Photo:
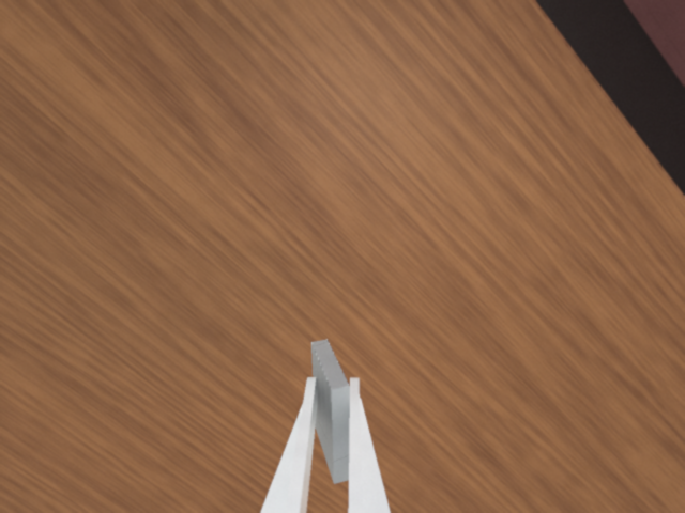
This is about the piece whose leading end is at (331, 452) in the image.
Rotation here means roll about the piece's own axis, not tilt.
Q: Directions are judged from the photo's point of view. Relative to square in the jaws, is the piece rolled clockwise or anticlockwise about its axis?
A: anticlockwise
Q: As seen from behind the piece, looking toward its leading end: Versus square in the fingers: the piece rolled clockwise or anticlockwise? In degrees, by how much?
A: anticlockwise, 18°
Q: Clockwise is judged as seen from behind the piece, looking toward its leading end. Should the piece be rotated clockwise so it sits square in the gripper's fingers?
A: yes
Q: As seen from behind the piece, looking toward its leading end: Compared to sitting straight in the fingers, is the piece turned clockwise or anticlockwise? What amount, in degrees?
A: anticlockwise, 18°
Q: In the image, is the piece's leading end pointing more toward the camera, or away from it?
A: away
